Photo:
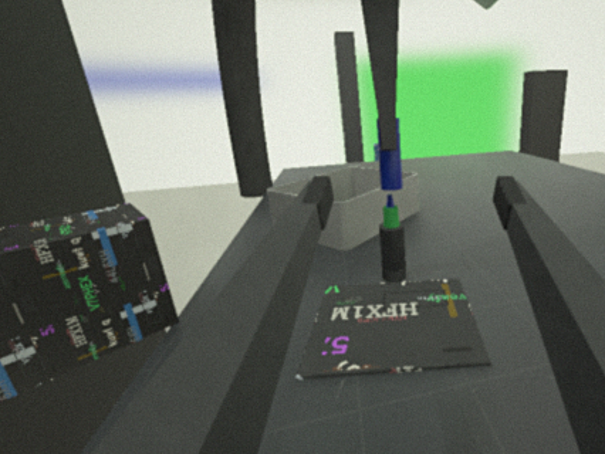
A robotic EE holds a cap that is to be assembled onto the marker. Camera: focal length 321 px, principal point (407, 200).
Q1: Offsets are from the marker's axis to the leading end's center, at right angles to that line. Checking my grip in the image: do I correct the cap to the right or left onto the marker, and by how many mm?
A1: Left, 1.8 mm
